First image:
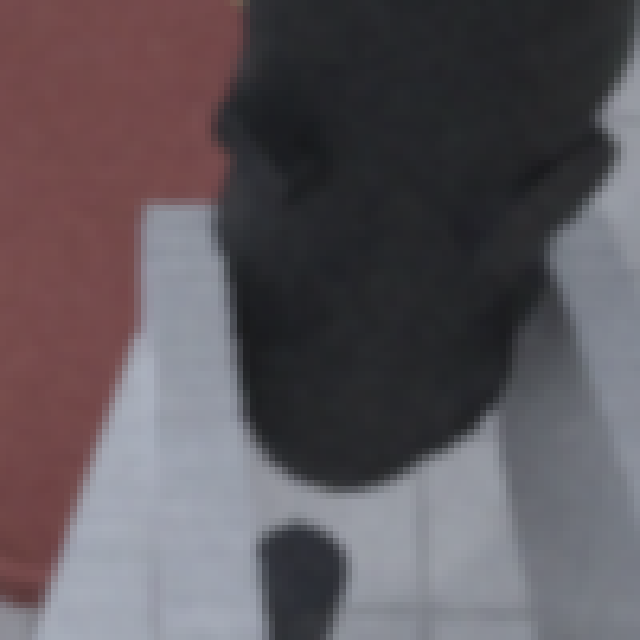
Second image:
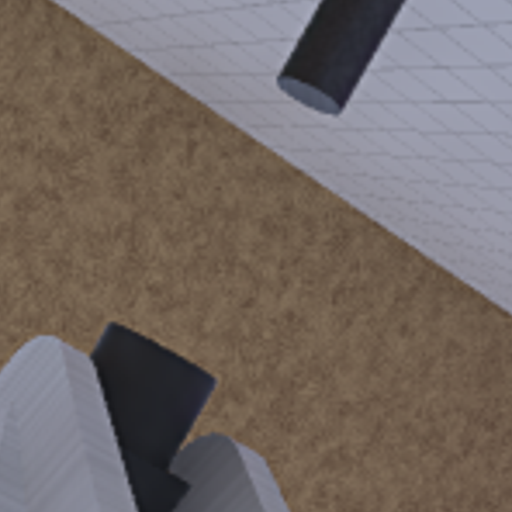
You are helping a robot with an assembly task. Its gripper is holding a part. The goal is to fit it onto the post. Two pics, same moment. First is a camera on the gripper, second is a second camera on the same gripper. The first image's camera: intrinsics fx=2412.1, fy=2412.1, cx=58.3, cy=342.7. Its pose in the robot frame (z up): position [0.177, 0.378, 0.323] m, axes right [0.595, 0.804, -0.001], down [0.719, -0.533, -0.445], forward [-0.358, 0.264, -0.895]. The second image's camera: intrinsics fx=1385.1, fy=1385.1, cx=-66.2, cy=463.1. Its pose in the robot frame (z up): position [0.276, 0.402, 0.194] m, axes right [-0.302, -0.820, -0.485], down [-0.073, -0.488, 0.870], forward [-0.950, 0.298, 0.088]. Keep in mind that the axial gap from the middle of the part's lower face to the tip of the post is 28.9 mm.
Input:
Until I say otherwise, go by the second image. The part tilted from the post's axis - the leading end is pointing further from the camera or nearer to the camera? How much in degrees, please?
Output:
0°
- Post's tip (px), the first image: (299, 568)
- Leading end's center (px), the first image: (340, 402)
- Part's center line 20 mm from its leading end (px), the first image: (377, 249)
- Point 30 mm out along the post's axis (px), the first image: (342, 394)
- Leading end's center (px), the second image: (163, 350)
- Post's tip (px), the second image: (308, 96)
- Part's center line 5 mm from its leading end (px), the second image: (139, 393)
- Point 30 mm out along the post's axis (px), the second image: (158, 360)
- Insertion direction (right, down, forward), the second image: [0.49, -0.87, -0.09]
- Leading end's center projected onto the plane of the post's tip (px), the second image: (308, 96)
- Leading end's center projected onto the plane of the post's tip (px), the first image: (299, 568)

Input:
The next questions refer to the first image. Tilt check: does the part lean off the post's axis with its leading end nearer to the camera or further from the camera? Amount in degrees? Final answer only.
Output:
0°
